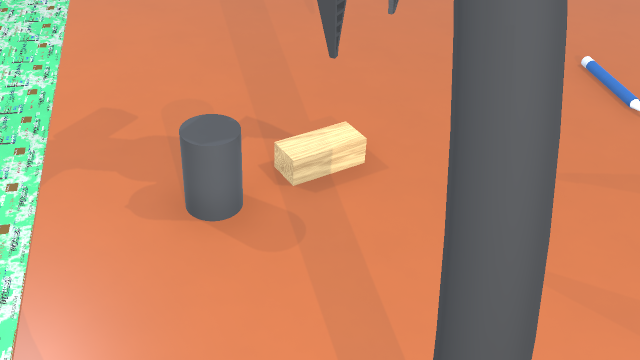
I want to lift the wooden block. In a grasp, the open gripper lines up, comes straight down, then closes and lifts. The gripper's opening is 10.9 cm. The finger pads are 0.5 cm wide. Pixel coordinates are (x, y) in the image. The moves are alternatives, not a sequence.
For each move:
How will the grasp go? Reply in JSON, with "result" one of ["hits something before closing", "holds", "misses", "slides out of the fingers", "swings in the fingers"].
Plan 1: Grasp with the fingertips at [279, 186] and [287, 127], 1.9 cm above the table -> {"result": "slides out of the fingers"}
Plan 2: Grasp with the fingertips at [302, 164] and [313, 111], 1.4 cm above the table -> {"result": "hits something before closing"}
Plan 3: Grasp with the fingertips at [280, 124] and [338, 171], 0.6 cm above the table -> {"result": "holds"}
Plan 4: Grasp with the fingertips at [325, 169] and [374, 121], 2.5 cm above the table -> {"result": "slides out of the fingers"}
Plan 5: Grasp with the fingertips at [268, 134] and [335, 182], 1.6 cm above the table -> {"result": "holds"}
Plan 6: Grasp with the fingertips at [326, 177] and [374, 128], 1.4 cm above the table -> {"result": "slides out of the fingers"}
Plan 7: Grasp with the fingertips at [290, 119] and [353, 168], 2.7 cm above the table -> {"result": "holds"}
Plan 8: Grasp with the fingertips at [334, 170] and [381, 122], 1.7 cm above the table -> {"result": "slides out of the fingers"}
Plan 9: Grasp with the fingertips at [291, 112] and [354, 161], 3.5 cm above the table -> {"result": "misses"}
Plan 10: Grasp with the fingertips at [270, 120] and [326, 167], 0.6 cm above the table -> {"result": "hits something before closing"}
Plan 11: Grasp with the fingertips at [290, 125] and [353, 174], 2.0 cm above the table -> {"result": "holds"}
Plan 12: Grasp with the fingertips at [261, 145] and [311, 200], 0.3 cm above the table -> {"result": "holds"}
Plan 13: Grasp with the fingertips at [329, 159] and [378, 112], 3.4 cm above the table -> {"result": "misses"}
